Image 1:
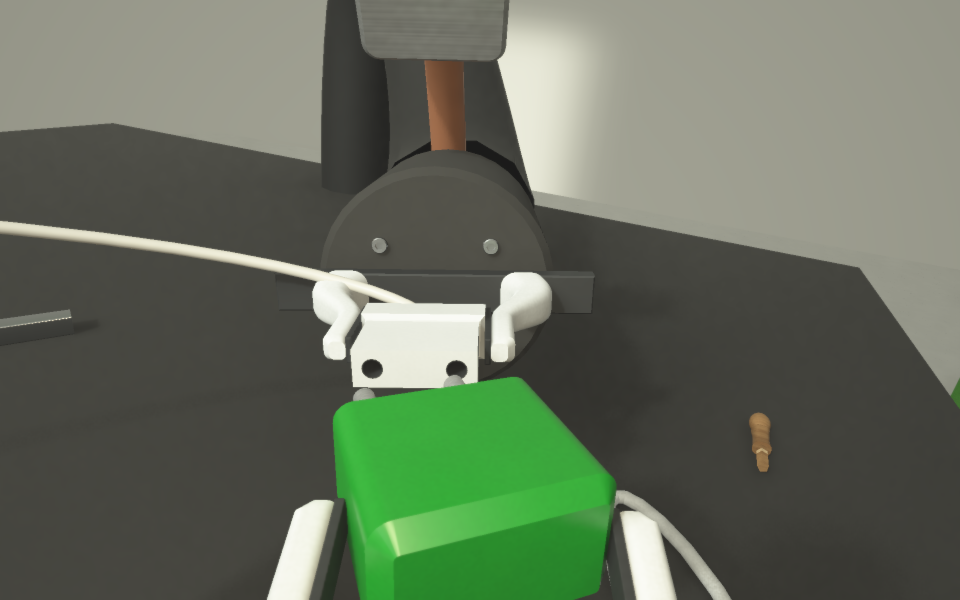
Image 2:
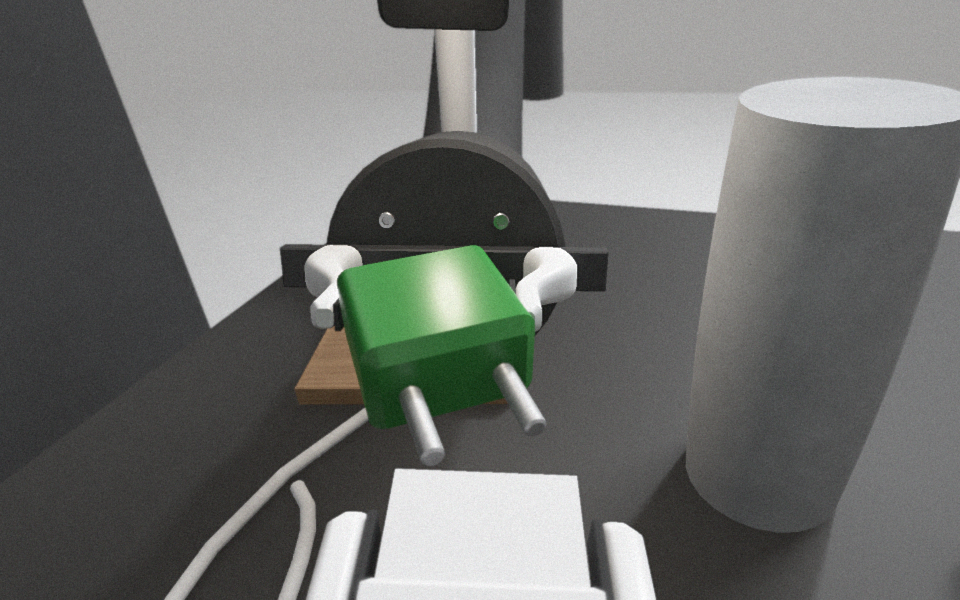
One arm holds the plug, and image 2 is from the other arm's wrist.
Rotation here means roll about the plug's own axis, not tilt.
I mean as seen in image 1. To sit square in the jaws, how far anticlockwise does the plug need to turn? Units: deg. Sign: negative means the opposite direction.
0.2
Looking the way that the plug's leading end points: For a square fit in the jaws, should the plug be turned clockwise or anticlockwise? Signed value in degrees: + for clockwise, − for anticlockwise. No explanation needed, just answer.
-0.2
